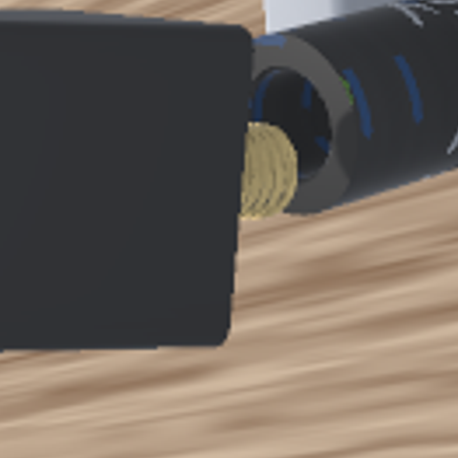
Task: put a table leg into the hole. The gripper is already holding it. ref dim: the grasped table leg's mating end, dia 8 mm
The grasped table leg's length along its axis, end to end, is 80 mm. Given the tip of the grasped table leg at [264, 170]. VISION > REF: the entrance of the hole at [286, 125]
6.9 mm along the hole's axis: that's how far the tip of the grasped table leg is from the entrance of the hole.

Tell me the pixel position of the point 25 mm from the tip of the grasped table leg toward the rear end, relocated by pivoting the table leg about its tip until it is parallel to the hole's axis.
[27, 241]
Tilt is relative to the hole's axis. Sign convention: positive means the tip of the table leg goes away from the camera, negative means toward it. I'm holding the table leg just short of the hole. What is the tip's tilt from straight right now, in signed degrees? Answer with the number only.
5
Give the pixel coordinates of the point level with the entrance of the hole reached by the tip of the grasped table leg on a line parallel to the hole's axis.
[324, 153]
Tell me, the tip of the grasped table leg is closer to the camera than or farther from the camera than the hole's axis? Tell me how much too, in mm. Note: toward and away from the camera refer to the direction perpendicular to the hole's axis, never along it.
closer, 3.3 mm
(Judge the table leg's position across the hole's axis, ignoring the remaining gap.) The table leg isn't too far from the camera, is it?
No, it isn't.
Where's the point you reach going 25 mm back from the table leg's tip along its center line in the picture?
[29, 170]
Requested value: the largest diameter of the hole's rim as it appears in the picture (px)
111 px
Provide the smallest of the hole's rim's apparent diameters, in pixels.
77 px
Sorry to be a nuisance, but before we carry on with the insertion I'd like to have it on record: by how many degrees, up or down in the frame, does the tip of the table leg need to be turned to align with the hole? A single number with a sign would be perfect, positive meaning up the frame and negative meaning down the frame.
+12°
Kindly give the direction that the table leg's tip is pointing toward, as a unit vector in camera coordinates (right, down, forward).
[0.82, 0.00, 0.58]
